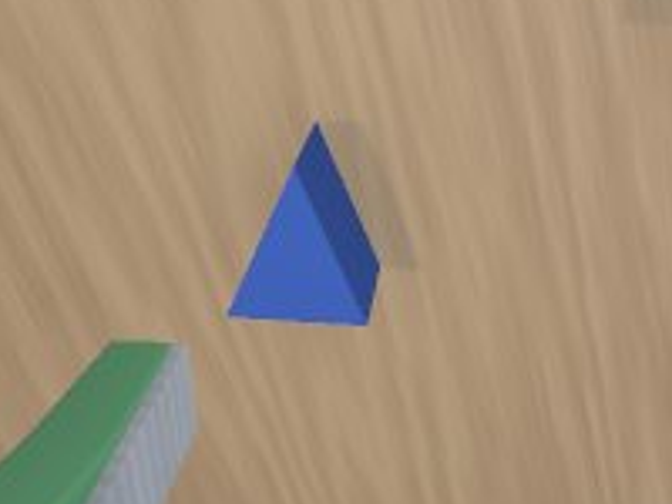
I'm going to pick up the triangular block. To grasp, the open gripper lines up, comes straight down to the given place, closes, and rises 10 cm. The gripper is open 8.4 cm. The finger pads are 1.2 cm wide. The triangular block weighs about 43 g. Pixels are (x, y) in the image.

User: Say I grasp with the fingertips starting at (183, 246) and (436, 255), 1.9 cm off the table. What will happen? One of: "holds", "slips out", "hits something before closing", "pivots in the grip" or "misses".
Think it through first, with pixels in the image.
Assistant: Way in: clear.
The fingers overlap it by 2.1 cm from their tips.
Width at the pads: 3.7 cm
Once gripped, the pads press on it about 25° from head-on.
Weight: about 43 g
Center of mass: (307, 243), 0.4 cm horizontally from the middle of where it's gripped
The pads can hold that.
Answer: holds
